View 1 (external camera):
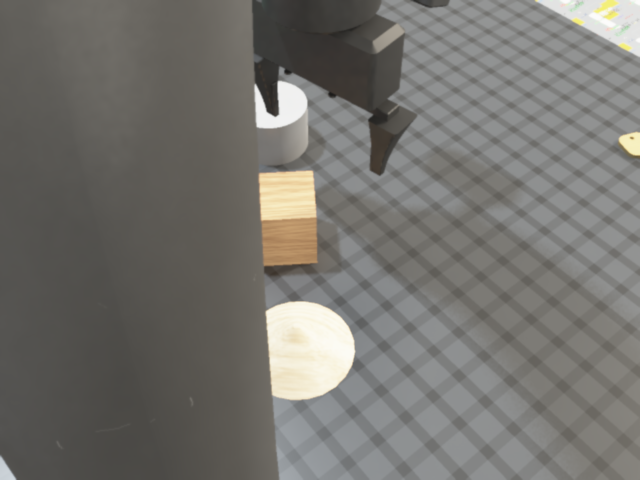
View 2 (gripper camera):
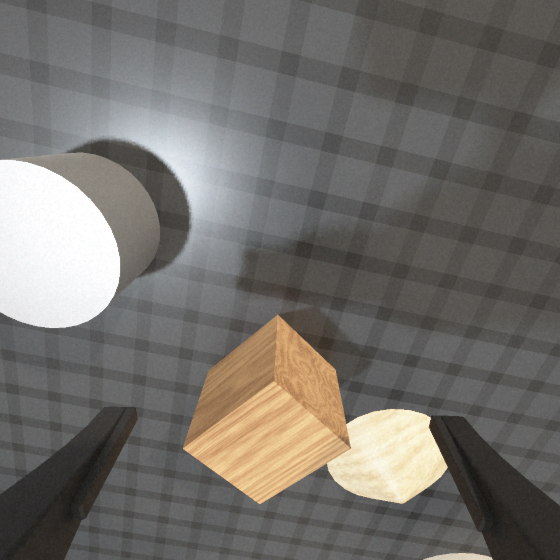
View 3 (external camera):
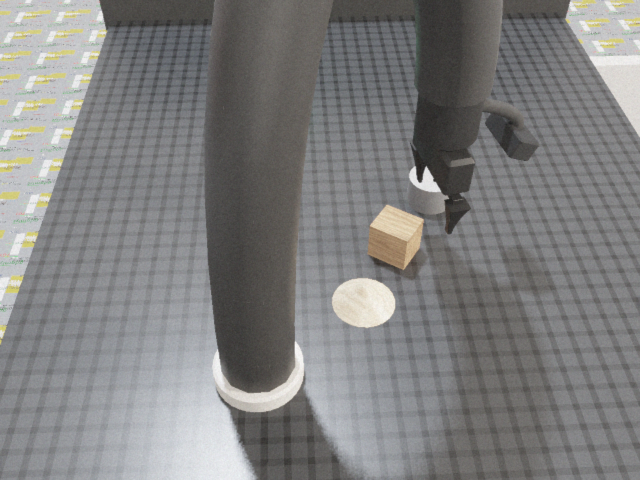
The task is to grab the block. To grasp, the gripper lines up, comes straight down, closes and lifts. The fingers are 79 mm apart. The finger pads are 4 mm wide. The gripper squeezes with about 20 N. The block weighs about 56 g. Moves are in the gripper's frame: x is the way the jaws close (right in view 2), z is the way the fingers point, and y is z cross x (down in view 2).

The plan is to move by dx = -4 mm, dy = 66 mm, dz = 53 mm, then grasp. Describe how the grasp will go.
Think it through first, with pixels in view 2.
Open fingertips: (193, 434) and (355, 439)
Their height above the table: 16 mm
Way in: clear.
The fingers overlap it by 30 mm from their tips.
They meet a corner or a slope.
That's too steep for friction to hold.
Answer: It slips out as the fingers close.
